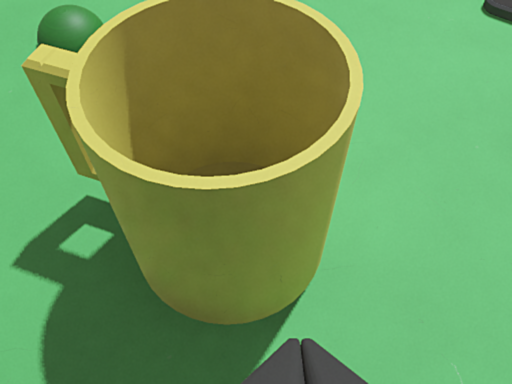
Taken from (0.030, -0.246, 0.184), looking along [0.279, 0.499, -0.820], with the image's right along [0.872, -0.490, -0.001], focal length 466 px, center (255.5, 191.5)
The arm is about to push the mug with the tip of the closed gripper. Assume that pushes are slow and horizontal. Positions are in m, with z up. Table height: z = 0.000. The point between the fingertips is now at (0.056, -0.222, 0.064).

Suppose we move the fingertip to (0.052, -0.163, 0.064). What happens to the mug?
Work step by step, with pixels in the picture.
The push goes from (299, 355) to (185, 194).
In the picture, it goes mostly up.
The center of mass is at (211, 177). Projected to the push's height, it's at (206, 135).
The push's line passes left of the center of mass.
Pushing up, left of the center of mass, turns it clockwise.
Answer: It slides, and turns clockwise by about 10° (seen from above).

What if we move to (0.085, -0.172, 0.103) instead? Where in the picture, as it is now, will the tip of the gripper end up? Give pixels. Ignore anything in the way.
(299, 81)

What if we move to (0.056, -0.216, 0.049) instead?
(283, 350)

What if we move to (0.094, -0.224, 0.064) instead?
(420, 290)

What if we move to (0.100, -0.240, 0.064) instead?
(479, 332)

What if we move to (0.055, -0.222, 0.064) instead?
(296, 357)

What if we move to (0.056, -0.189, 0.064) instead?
(237, 252)
